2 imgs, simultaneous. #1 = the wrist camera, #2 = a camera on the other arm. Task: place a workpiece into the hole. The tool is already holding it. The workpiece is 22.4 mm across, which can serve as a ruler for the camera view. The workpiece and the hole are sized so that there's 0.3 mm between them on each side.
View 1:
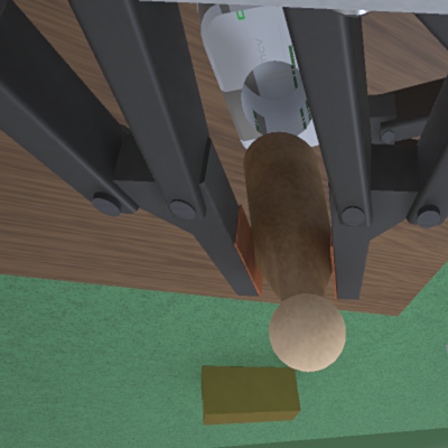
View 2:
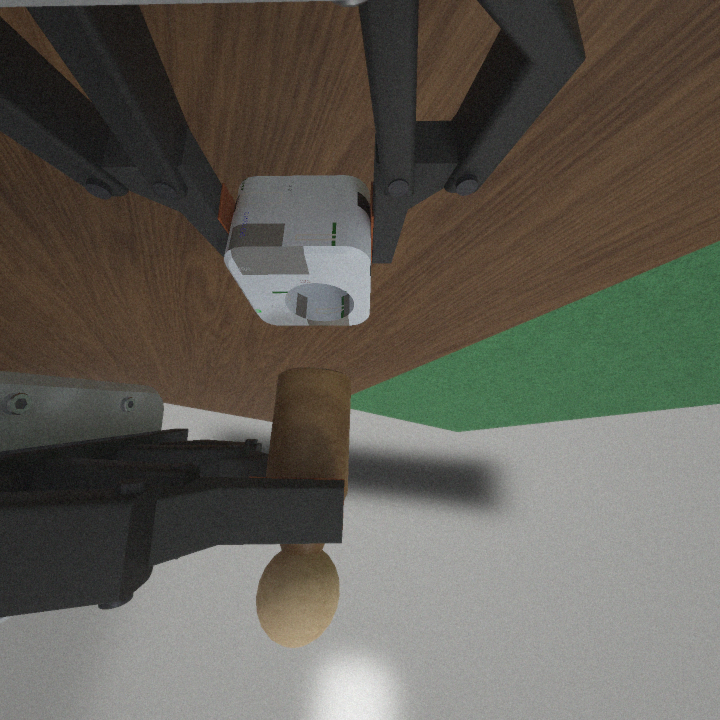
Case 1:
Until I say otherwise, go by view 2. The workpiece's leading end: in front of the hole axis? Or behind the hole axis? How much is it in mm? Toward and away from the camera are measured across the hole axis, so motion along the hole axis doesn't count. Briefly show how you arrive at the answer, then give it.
View 2: leading end at (315, 378), hole at (319, 304)
View 1: leading end at (282, 168), hole at (279, 104)
Let g be the gap along the axis, d the offset away from view 2's camera, and s the offset to the right in view 2
s ≈ 0.0 mm
In view 2 it looks 22.8 mm out along the axis: 0.84 g + 0.54 d = 22.8
In view 1 it looks -2.9 mm across the axis (right is positive): -0.99 d - 0.12 s = -2.9
Solving: g = 25.3 mm, d = 2.9 mm
Final answer: 2.9 mm behind

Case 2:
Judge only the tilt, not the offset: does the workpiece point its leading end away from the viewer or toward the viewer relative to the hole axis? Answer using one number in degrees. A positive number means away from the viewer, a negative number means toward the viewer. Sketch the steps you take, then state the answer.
If it were straight, the workpiece would be seen about 72° from end-on
It's seen about 73° from end-on
Its back end leans 73 - 72 = 1° away from the viewer, so its leading end points toward the viewer
Final answer: -1
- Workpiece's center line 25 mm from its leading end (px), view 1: (293, 238)
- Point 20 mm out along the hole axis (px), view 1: (289, 154)
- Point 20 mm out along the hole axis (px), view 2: (316, 359)
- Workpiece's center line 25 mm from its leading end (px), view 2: (308, 463)
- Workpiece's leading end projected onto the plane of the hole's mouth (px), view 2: (319, 308)
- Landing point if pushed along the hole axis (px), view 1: (269, 104)
